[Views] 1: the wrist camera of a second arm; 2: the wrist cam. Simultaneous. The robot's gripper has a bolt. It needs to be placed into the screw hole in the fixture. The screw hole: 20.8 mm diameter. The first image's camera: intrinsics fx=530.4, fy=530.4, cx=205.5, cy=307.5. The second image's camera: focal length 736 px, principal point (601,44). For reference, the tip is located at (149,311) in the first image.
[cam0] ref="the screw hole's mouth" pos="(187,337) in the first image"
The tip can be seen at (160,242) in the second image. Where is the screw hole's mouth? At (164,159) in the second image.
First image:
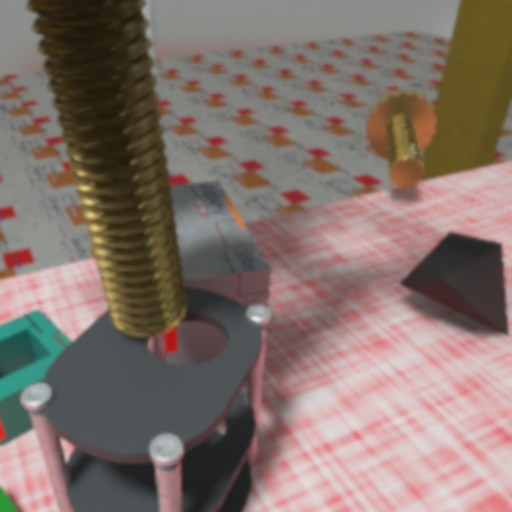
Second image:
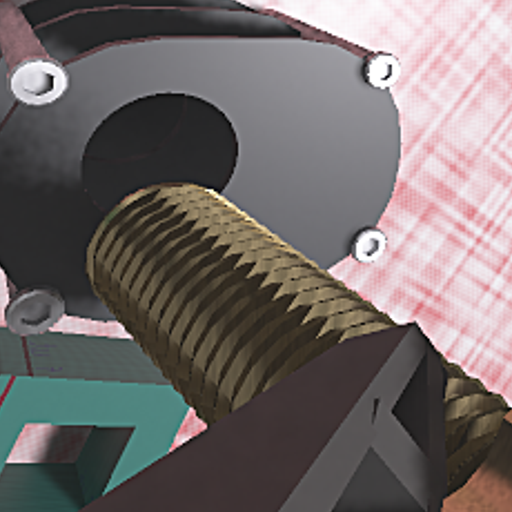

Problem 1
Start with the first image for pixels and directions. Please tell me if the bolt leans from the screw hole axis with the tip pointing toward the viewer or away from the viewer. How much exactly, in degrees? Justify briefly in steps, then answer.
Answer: If it were straight, the bolt would be seen about 53° from end-on
It's seen about 47° from end-on
Its rear end leans 53 - 47 = 6° toward the viewer, so its tip points away from the viewer
Answer: 6 degrees away
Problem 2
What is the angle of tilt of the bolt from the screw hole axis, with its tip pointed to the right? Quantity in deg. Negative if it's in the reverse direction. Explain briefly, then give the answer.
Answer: Tip at (149,311)
50 mm back along its center line: (111,126)
If it were straight, that would be at (131,114)
The difference has a component of 19.1 px to the left
At about 5.09 px/mm, that's 19.1 / 5.09 = 3.8 mm
Its rear end leans asin(3.8 / 50) = 4° that way, so its tip points to the right
Answer: +4
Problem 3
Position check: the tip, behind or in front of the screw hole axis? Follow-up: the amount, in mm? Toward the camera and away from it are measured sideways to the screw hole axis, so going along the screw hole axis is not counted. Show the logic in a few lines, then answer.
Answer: The first image: tip at (149,311), screw hole at (187,337)
The second image: tip at (160,242), screw hole at (164,159)
Let g be the gap along the axis, d the offset away from the first image's camera, and s the offset to the right in the first image
s ≈ -9.4 mm
In the first image it looks 6.9 mm out along the axis: 0.77 g + 0.64 d + 0.03 s = 6.9
In the second image it looks -7.0 mm across the axis (right is positive): -1.0 d + 0.02 s = -7.0
Solving: g = 3.7 mm, d = 6.8 mm
Answer: 6.8 mm behind
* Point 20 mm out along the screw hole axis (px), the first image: (185,270)
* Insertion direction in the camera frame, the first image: [0.01, 0.80, 0.60]
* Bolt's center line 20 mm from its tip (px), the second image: (218,295)
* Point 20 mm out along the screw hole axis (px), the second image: (199,204)
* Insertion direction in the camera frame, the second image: [-0.66, -0.18, 0.73]
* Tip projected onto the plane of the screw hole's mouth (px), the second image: (155,233)
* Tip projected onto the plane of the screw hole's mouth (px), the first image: (150,322)
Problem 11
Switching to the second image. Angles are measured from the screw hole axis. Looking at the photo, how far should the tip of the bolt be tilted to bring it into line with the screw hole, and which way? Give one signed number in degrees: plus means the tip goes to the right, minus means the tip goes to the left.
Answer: 8°
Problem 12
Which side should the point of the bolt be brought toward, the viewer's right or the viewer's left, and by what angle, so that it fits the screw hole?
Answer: The viewer's right, 8°
